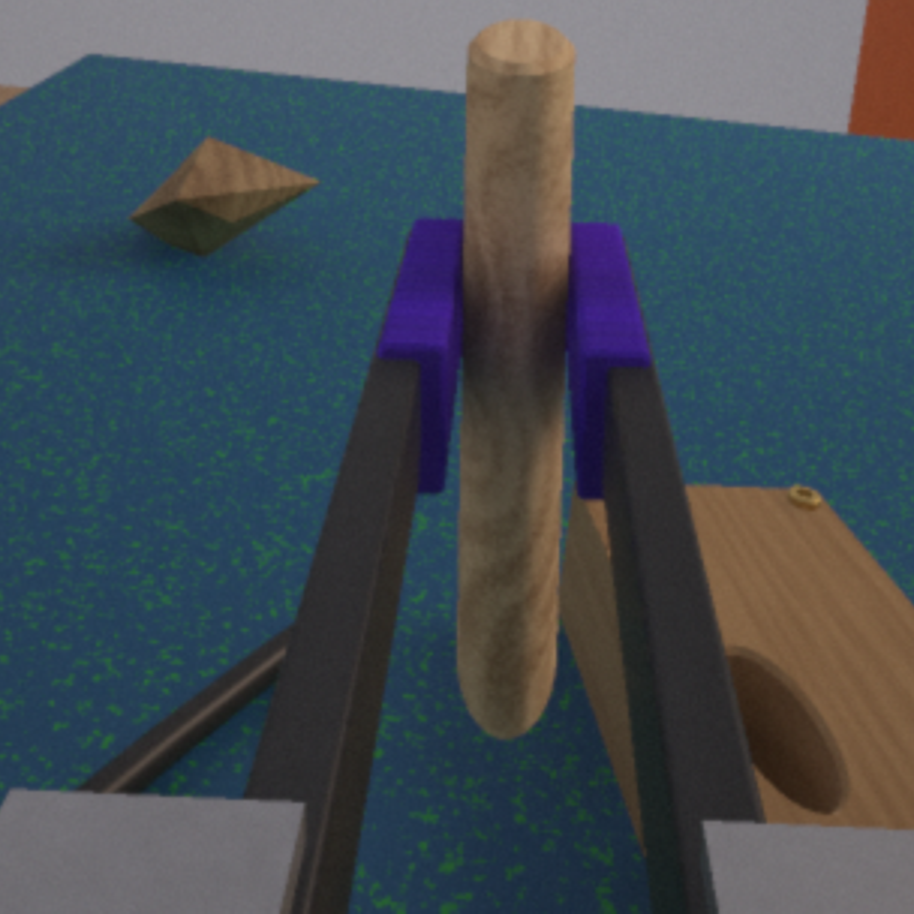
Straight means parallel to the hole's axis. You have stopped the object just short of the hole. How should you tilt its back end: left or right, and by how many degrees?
Right, 5°

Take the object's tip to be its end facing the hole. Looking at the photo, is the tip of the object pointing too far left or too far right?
It's pointing too far right.

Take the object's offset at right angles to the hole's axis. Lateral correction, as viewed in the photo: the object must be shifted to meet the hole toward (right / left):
Right

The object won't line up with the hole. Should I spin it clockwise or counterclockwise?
Spin it 11° counterclockwise.

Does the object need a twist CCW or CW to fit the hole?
It needs an 11° twist CCW.

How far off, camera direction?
24 mm too close to the camera.

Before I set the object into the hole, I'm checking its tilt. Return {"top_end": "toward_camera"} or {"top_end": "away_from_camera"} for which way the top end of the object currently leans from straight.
{"top_end": "toward_camera"}
